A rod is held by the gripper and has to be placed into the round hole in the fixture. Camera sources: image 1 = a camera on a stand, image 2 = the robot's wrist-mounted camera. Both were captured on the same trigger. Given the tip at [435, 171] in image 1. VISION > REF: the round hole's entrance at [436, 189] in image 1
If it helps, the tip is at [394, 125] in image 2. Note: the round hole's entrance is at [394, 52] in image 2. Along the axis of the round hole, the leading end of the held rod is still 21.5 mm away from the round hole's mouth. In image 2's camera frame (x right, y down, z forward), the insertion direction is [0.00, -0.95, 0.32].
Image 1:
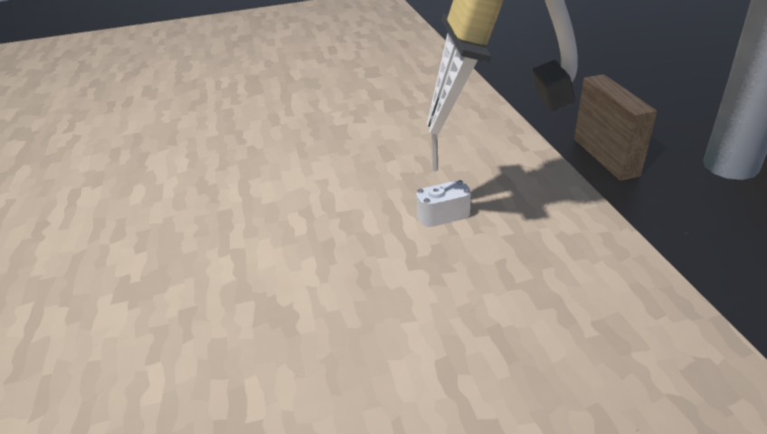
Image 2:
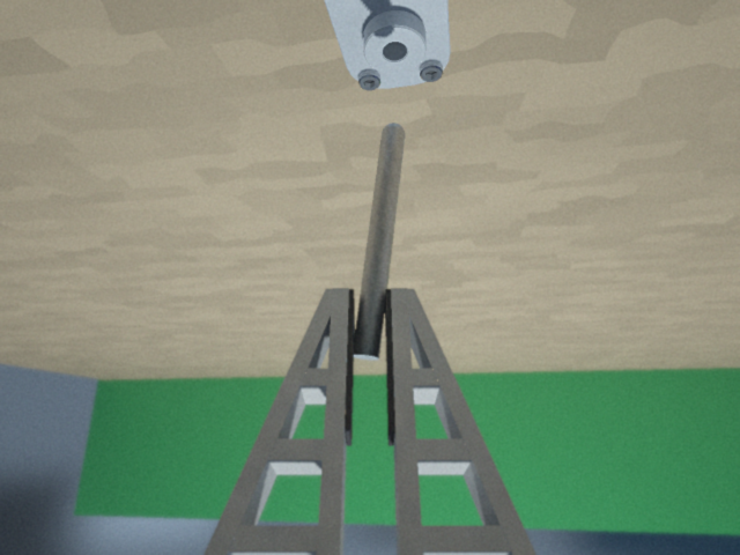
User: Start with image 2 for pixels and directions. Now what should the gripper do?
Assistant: Swing the rod's rear end 7° right, pivoting on its tip. Then guide it straight in.
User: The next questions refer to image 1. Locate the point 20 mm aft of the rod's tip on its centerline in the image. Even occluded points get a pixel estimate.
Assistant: [434, 152]
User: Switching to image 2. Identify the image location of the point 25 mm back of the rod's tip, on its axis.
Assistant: [382, 219]
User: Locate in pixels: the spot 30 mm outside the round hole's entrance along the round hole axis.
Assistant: [397, 155]
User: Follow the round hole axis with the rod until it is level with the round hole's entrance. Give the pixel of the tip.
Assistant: [393, 53]
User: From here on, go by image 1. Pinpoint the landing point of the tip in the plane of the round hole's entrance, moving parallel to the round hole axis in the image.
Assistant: [435, 189]
